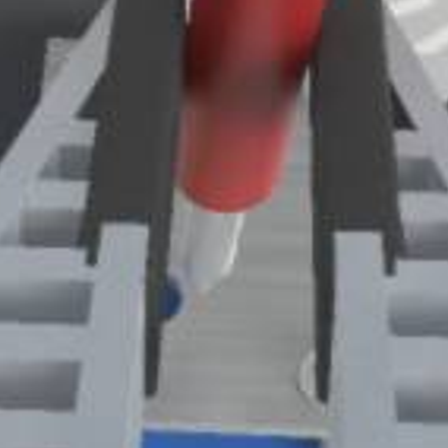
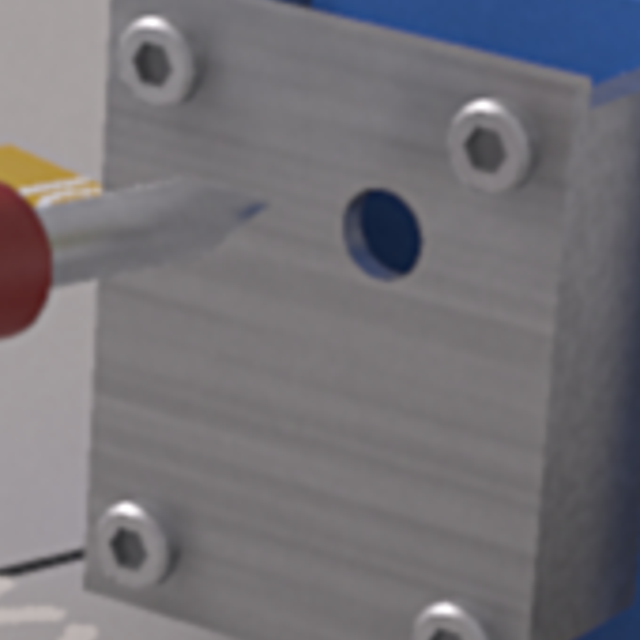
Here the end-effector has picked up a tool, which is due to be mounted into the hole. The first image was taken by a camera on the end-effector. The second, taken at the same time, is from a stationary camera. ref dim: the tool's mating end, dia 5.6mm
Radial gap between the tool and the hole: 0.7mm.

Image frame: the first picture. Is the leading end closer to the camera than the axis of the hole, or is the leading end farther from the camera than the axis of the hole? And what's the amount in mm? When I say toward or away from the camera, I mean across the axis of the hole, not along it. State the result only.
3 mm closer

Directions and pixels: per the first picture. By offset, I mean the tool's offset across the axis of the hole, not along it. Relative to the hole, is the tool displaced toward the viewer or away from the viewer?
Toward the viewer

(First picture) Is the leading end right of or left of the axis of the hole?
right

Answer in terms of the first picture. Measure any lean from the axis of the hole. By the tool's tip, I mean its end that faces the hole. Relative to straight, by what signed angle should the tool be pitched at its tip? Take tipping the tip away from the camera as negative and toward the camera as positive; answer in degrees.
+4.8°

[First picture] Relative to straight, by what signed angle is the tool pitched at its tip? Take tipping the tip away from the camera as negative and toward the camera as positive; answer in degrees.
-4.8°
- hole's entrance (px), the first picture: x=151, y=297
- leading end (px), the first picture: x=199, y=290
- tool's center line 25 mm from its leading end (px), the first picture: x=221, y=181
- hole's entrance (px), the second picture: x=382, y=234
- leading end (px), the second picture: x=265, y=202
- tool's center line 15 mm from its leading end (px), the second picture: x=129, y=230
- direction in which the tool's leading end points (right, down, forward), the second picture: [0.55, -0.15, 0.82]
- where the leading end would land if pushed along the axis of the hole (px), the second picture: x=323, y=181
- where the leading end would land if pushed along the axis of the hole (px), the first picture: x=198, y=322

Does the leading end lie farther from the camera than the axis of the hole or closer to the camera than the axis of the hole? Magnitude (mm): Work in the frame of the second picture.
3 mm farther
